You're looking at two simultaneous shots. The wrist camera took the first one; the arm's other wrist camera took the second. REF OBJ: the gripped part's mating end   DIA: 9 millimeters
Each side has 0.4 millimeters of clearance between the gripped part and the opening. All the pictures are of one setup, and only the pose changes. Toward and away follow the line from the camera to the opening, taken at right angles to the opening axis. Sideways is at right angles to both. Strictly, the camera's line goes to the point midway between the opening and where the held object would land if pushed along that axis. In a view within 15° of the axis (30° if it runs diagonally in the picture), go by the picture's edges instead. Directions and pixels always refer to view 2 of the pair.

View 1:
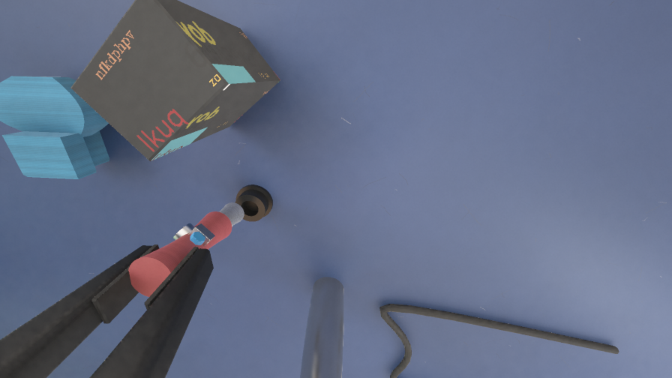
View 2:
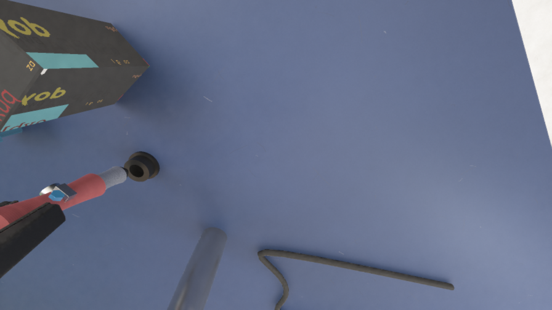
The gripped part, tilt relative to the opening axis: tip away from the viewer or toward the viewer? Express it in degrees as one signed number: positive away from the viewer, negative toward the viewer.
6.4
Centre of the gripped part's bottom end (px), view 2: [125, 171]
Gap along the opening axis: 3.5 mm

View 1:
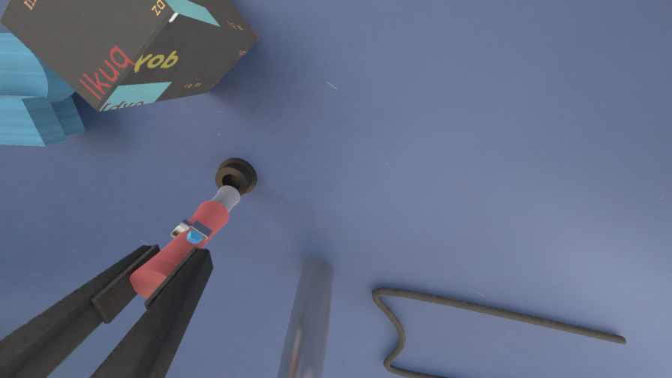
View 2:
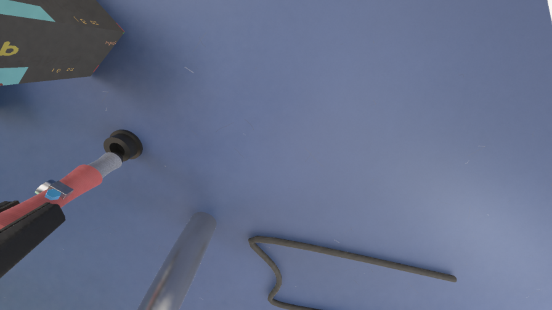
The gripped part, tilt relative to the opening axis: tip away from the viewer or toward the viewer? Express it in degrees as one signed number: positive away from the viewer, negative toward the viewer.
2.0
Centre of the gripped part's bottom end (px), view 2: [119, 155]
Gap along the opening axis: 1.1 mm

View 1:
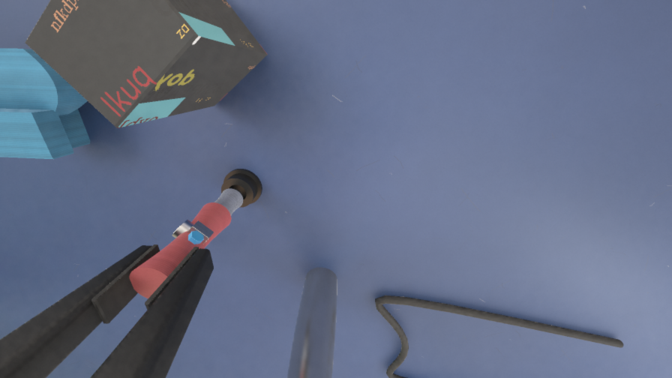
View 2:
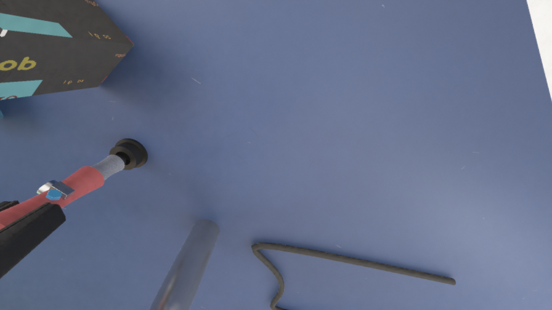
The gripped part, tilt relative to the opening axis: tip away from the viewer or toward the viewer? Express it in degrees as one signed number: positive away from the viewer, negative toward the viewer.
0.0
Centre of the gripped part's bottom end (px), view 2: [122, 158]
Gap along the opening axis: 0.1 mm

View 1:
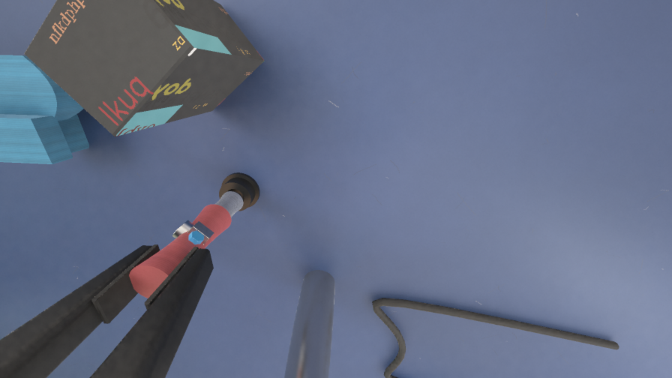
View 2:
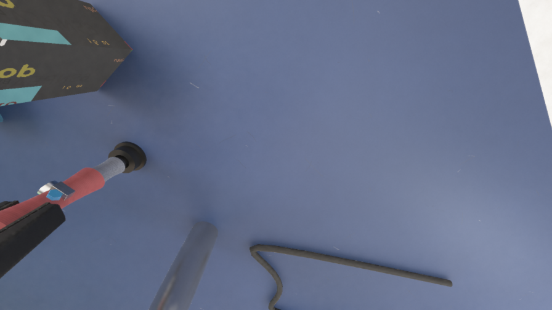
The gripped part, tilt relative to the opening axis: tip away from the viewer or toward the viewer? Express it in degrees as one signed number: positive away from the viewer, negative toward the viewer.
1.3
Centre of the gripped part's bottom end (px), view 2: [123, 161]
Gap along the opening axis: 0.2 mm

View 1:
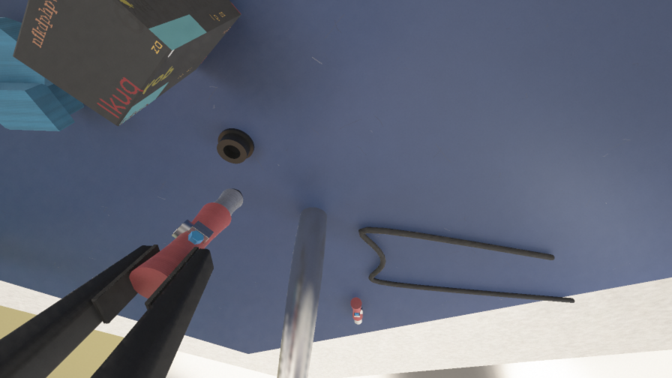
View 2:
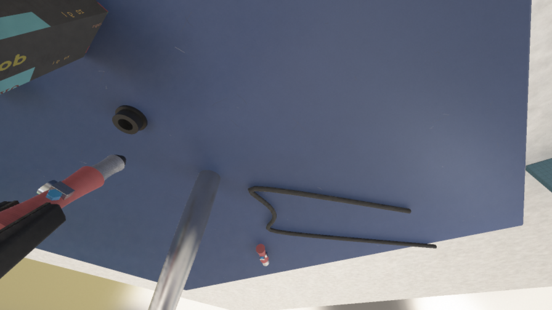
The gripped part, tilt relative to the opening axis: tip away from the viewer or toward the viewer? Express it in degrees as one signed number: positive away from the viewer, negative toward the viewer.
11.8
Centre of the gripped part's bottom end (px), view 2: [122, 158]
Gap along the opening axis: 25.7 mm
